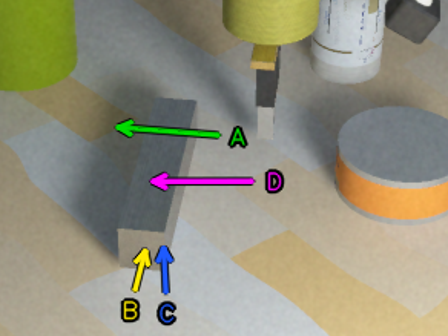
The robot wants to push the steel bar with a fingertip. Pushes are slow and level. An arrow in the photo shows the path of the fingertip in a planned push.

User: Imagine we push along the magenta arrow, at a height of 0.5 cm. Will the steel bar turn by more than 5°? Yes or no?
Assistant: Yes

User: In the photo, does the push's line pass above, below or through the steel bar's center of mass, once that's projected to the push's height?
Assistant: Above it

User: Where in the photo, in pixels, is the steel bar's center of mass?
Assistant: (160, 179)

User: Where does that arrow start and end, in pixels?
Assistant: From (251, 181) to (153, 181)
